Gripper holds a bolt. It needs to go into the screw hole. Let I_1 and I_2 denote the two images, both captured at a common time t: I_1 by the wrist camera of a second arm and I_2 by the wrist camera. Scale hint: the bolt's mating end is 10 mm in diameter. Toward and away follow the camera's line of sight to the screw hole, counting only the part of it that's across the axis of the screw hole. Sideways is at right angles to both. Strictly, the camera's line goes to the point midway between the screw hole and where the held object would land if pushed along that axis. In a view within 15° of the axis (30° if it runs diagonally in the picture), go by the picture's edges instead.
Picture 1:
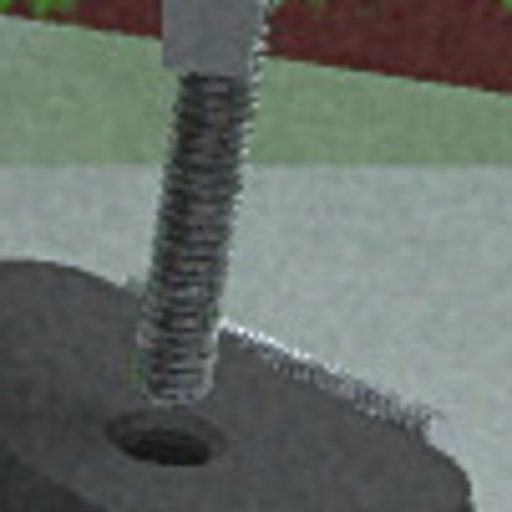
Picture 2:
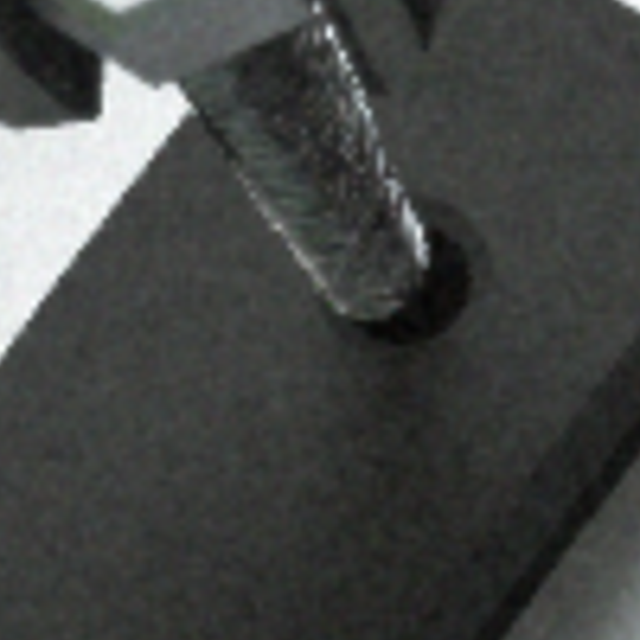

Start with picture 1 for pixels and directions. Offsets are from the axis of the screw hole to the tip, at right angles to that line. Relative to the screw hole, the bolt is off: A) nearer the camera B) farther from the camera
B

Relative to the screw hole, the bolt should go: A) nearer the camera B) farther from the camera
A
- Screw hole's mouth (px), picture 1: [167, 437]
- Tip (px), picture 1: [169, 389]
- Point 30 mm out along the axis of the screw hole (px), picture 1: [201, 205]
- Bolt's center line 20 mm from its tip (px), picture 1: [193, 235]
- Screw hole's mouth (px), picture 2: [403, 277]
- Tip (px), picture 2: [372, 265]
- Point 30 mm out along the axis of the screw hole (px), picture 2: [332, 145]
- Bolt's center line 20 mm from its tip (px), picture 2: [322, 176]
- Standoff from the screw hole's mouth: 5.6 mm
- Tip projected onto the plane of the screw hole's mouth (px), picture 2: [384, 285]
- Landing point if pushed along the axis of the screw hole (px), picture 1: [163, 430]
